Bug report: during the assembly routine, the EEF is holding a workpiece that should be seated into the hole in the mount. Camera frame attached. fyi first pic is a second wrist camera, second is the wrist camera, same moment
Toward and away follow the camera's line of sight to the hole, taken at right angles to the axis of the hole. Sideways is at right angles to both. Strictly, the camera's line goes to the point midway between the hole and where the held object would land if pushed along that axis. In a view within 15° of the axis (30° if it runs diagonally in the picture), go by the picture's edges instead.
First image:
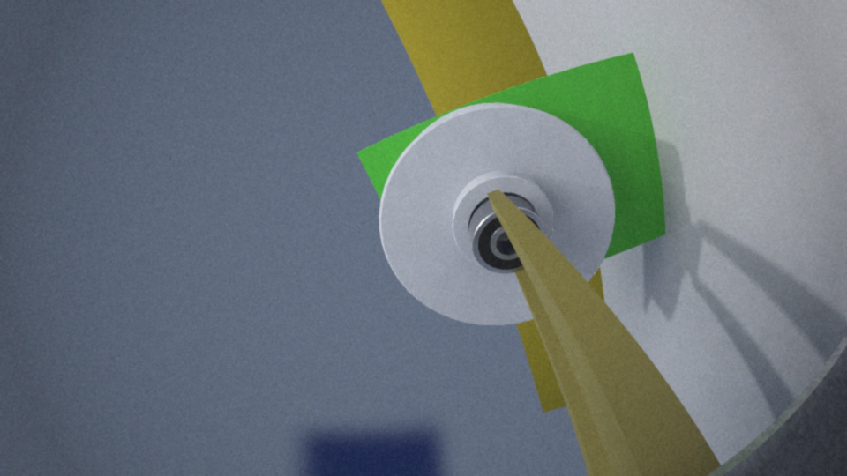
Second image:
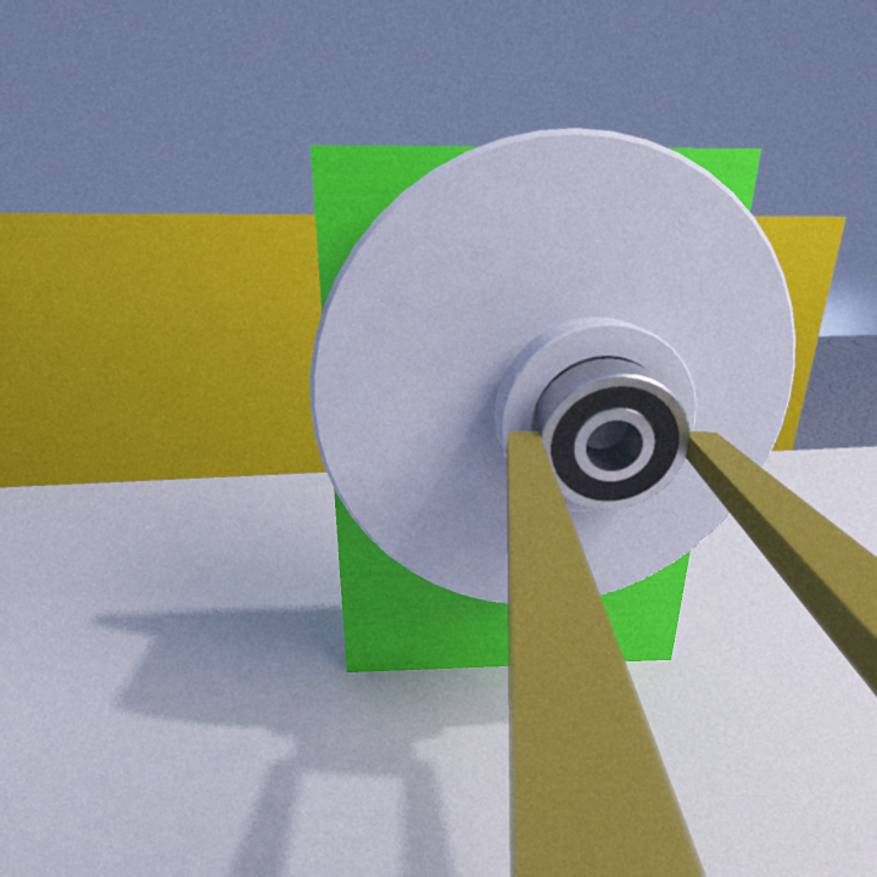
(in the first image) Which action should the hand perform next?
Tilt the workpiece's tail end 4° left and 5° toward the camera, pivoting on its leading end. Then slide it straight in.
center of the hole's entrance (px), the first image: (504, 226)
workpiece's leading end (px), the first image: (504, 229)
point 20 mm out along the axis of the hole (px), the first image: (511, 251)
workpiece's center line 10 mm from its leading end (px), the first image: (509, 241)
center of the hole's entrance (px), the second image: (599, 423)
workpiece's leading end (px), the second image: (601, 425)
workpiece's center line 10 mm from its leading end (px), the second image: (613, 444)
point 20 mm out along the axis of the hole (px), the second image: (635, 459)
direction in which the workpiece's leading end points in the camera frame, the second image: [0.04, -0.40, 0.91]
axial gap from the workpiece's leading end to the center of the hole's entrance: 1.7 mm
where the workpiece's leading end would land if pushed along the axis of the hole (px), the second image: (599, 422)
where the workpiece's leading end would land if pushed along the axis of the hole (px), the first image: (503, 227)
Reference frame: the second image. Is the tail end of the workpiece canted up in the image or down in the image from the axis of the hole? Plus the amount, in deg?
down, 4°
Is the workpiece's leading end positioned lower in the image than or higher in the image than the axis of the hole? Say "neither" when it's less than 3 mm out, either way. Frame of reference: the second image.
neither
